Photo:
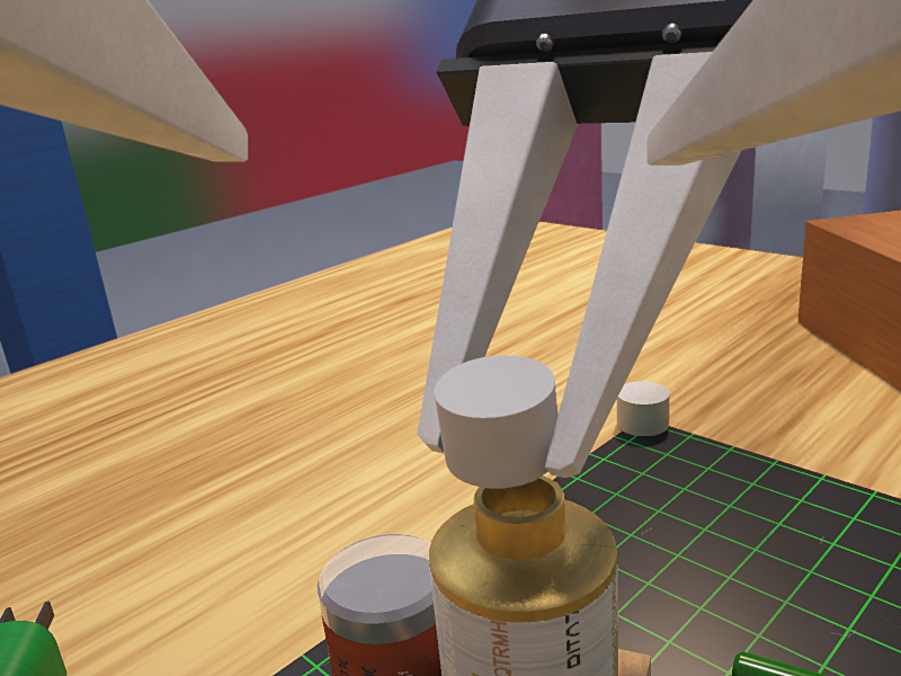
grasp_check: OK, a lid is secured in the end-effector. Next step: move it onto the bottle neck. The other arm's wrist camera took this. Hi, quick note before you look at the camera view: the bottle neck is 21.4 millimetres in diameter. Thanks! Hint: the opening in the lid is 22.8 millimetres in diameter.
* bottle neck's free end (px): (518, 495)
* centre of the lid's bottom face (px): (502, 453)
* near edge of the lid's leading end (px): (504, 489)
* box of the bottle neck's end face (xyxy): [475, 472, 562, 520]
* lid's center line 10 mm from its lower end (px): (497, 415)
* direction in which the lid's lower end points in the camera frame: [0.13, 0.89, 0.44]
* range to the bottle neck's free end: 19.2 cm
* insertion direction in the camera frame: [0.08, 0.92, 0.37]
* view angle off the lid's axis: 55 degrees
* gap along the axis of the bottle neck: 15 mm
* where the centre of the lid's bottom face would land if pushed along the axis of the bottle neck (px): (506, 511)
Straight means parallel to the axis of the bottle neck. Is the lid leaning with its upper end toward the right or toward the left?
Its upper end is leaning toward the left.
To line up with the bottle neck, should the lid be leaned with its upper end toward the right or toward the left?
Its upper end should be leaned toward the right.
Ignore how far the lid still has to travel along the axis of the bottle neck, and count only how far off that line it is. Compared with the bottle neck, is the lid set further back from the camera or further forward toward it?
Further forward
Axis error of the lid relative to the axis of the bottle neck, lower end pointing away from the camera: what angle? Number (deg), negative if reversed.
5
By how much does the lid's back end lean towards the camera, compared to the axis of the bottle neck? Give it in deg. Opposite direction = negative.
5
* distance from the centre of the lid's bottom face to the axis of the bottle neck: 7 mm
